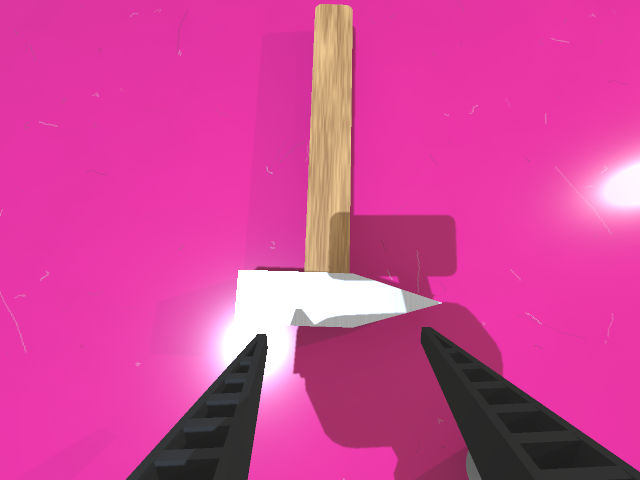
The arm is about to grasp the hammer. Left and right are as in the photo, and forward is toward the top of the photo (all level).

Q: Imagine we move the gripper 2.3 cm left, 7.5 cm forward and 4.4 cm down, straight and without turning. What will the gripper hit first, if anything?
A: Nothing

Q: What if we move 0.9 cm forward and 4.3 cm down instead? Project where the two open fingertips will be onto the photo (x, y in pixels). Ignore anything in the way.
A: (281, 310) and (390, 305)

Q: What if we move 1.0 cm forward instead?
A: (268, 310) and (419, 304)

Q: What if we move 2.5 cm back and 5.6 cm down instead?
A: (282, 377) and (386, 373)

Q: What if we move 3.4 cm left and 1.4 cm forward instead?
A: (171, 299) and (323, 294)

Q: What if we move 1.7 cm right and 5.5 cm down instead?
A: (315, 326) and (417, 322)

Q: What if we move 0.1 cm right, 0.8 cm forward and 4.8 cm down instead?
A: (283, 311) and (389, 307)

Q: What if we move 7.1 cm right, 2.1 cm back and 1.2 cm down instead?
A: (458, 392) and (598, 386)
